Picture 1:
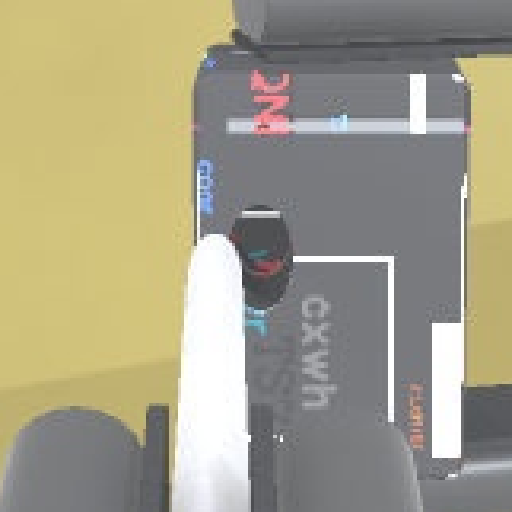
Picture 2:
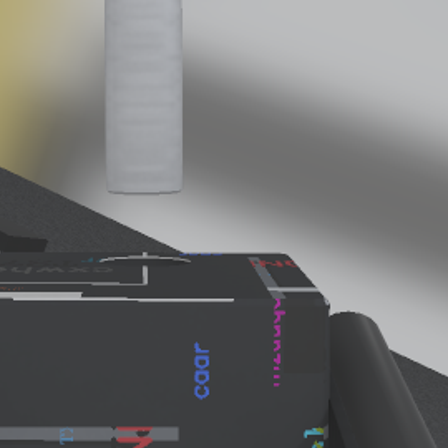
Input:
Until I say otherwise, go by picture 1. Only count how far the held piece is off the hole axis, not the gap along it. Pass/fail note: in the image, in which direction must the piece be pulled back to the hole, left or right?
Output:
Right
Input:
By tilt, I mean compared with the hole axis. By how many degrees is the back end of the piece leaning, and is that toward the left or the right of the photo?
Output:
2°, toward the right.
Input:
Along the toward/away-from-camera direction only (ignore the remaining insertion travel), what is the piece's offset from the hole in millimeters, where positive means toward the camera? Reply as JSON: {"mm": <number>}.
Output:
{"mm": -0.7}
